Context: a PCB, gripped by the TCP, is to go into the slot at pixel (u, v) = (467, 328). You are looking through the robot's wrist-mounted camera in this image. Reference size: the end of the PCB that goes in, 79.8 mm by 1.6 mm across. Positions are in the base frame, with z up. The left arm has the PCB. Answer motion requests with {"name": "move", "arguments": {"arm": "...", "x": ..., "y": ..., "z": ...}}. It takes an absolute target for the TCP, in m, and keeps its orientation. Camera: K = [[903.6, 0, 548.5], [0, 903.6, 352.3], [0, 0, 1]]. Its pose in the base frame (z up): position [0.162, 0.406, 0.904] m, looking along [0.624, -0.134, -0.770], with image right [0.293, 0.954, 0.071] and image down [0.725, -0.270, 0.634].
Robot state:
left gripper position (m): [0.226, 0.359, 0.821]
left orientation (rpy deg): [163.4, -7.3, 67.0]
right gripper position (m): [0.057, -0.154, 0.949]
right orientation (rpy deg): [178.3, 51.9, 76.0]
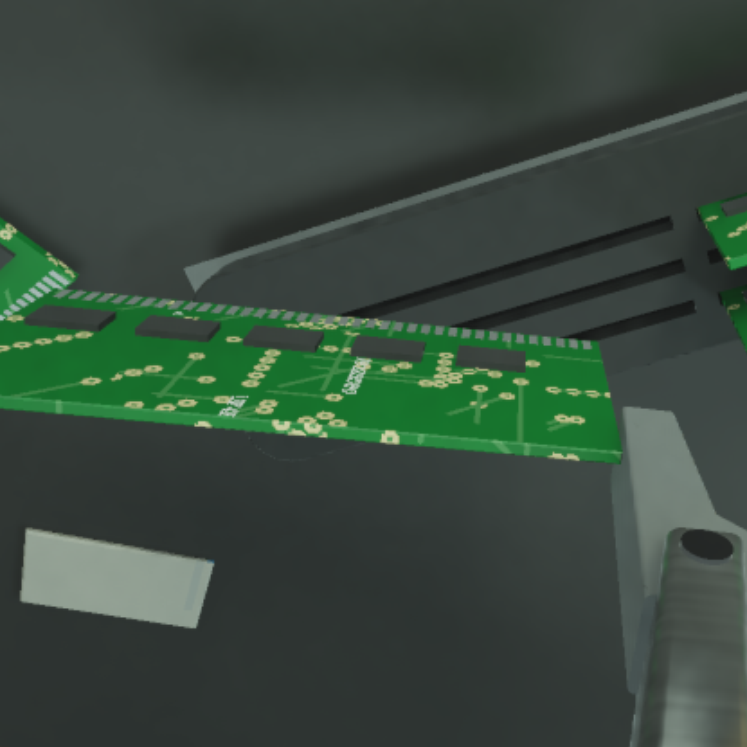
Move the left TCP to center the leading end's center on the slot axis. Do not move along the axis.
{"name": "move", "arguments": {"arm": "left", "x": 0.241, "y": 0.372, "z": 0.826}}

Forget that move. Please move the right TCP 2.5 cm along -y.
{"name": "move", "arguments": {"arm": "right", "x": 0.057, "y": -0.179, "z": 0.949}}
